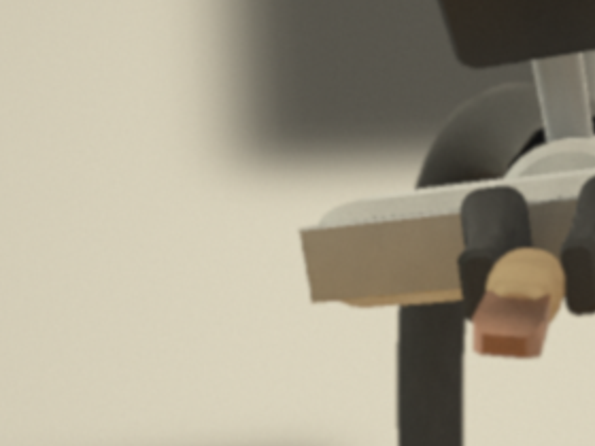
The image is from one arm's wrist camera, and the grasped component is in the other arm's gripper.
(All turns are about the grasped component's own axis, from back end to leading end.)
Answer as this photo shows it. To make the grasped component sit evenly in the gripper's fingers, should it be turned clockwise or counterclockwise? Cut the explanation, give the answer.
Counterclockwise
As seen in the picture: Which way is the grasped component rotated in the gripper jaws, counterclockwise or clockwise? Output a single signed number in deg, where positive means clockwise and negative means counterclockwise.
10
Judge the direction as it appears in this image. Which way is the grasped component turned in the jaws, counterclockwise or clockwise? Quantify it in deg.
Clockwise, 10°
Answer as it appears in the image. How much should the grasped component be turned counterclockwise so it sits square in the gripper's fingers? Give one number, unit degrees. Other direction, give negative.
10
